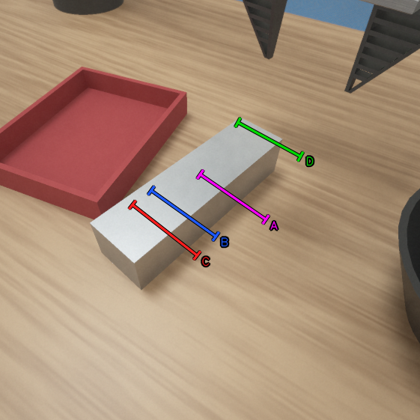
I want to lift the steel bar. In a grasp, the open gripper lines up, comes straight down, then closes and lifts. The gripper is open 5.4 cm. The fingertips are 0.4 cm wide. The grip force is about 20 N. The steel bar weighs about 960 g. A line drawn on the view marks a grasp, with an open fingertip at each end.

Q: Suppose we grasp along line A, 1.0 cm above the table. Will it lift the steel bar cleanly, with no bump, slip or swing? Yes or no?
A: No
